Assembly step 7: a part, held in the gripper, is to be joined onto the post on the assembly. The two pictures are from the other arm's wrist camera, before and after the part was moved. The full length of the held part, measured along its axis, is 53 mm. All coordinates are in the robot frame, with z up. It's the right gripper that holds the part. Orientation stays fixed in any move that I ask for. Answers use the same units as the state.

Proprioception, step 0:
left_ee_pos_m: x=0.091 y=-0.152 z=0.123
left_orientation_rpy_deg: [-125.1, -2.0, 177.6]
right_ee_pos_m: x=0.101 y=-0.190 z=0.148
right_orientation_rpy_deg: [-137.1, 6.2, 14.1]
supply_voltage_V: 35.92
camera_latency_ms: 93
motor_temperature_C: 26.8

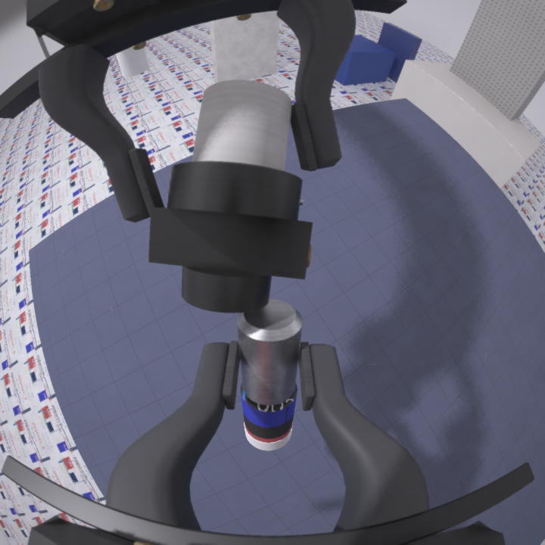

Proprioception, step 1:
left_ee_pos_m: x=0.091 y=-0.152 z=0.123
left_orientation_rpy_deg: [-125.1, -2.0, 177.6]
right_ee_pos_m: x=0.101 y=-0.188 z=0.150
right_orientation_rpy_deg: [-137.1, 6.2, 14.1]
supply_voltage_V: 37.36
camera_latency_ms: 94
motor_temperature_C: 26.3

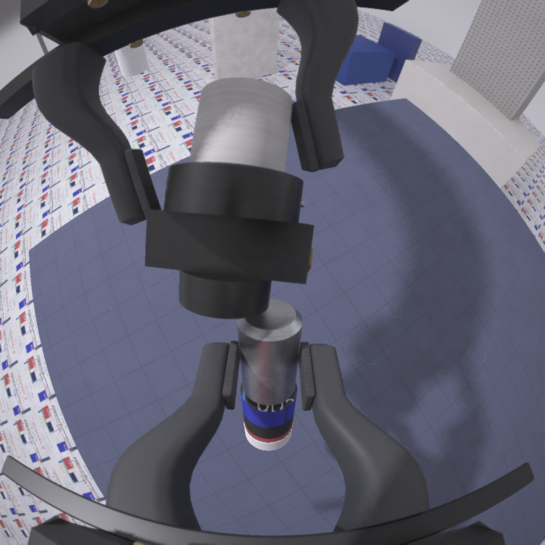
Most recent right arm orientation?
[-137.1, 6.2, 14.1]
